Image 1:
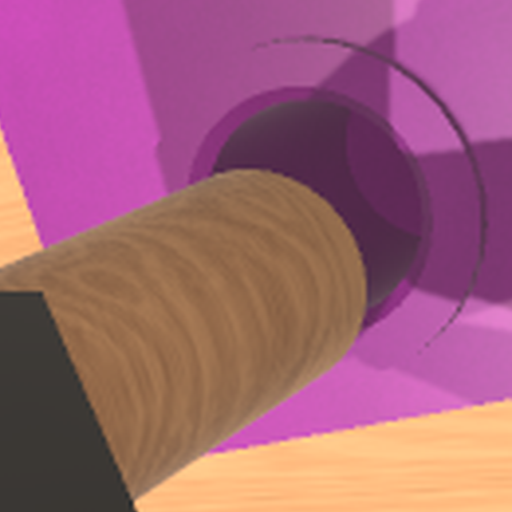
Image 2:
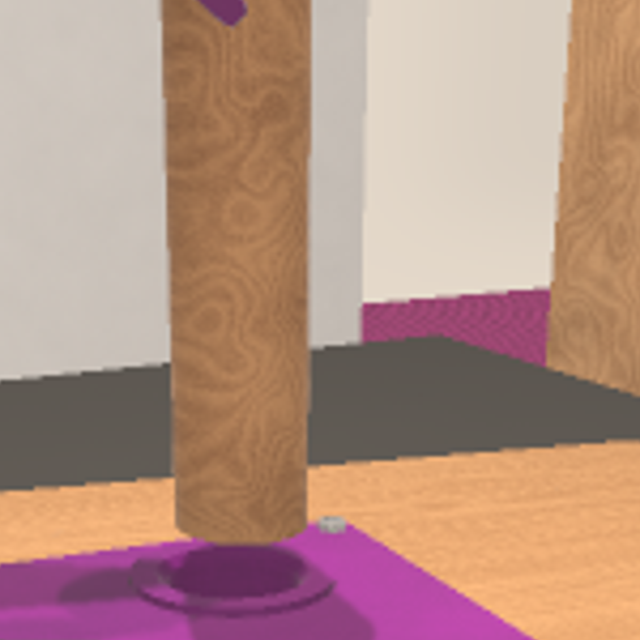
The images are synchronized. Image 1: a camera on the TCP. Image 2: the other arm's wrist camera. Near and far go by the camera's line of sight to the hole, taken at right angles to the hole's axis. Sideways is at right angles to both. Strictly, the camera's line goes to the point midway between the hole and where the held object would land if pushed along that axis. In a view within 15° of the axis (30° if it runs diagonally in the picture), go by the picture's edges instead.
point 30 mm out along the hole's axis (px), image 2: x=231, y=434
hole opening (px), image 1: x=303, y=214
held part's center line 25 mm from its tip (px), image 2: x=240, y=409
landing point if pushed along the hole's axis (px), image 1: x=286, y=264
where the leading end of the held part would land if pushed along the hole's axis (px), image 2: x=242, y=560
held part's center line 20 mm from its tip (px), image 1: x=176, y=323
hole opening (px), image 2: x=233, y=571
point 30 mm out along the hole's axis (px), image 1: x=187, y=272
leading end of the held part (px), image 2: x=241, y=523
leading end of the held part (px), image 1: x=255, y=280
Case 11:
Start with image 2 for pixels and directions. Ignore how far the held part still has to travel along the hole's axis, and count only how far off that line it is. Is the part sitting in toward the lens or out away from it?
out
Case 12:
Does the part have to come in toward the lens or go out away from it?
in
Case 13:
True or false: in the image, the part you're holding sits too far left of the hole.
False
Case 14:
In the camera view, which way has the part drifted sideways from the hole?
To the right
